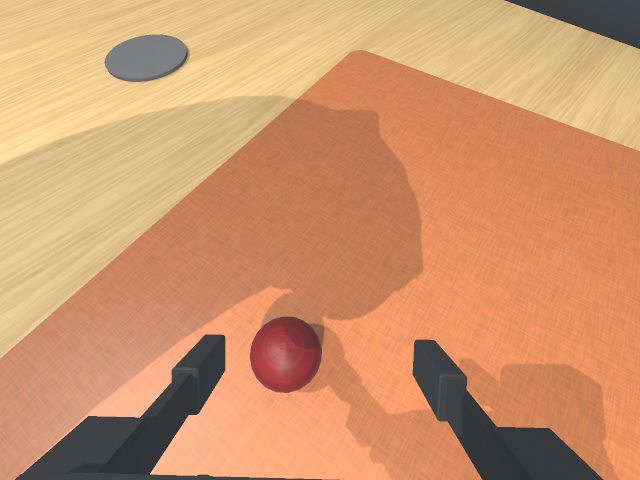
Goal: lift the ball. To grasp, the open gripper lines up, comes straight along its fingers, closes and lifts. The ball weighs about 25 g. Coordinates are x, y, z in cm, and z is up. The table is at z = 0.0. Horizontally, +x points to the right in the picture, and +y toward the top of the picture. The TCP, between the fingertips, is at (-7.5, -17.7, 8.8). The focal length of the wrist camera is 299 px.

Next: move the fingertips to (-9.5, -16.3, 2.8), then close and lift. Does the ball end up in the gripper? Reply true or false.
true
